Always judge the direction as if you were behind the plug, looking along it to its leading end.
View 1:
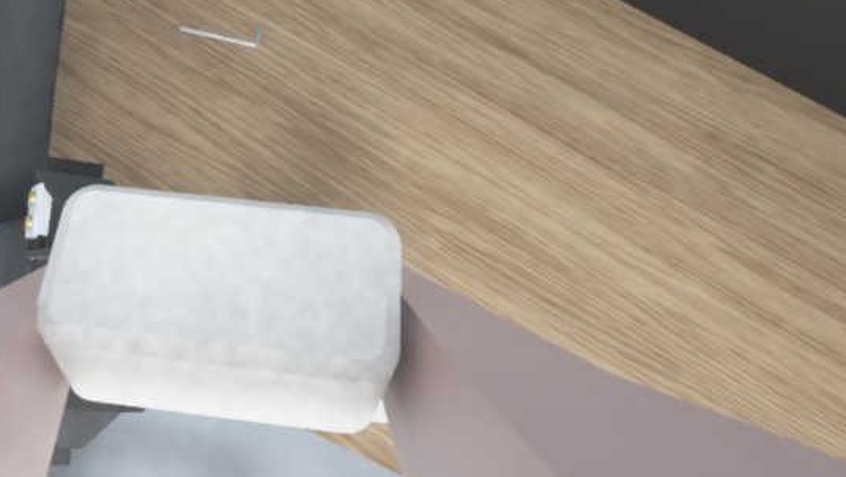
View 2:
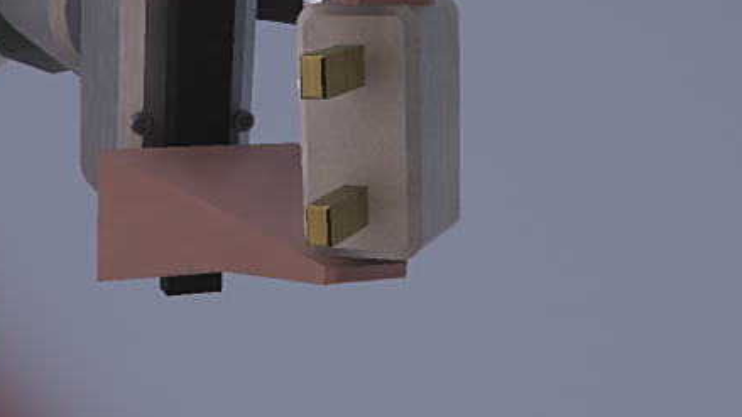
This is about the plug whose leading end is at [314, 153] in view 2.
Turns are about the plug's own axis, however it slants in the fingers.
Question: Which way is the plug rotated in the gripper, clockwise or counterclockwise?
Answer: clockwise
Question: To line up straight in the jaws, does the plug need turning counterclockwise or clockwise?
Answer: counterclockwise
